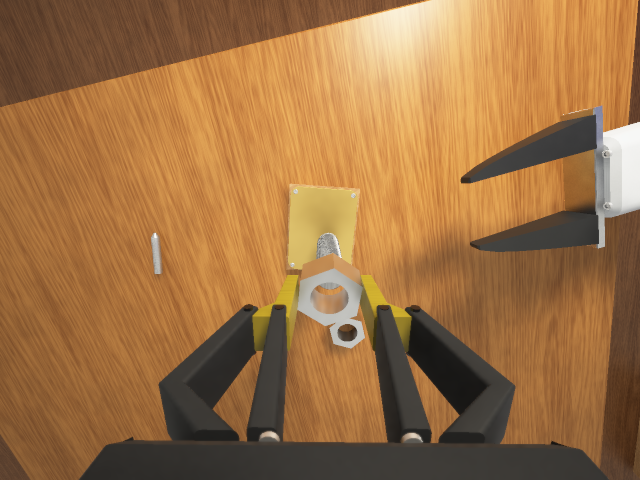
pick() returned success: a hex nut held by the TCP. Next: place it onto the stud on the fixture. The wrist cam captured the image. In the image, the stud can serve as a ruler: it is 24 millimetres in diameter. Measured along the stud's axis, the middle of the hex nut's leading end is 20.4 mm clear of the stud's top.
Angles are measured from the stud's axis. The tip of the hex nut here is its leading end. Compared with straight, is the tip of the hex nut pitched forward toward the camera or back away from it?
The tip is pitched forward toward the camera.
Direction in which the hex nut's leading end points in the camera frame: [0.02, -0.41, 0.91]
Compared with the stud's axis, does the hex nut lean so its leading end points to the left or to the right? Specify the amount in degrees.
Right, 1°
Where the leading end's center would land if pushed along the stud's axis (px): (328, 269)
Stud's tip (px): (330, 276)
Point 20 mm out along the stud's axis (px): (330, 287)
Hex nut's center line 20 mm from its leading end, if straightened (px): (329, 293)
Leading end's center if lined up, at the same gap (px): (330, 287)
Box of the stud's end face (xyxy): [316, 263, 344, 289]
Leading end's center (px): (329, 280)
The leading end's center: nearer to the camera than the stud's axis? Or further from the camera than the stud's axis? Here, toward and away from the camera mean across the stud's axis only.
Nearer
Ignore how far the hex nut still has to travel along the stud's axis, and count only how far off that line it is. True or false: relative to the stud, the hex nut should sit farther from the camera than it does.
True
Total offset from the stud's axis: 5.5 mm
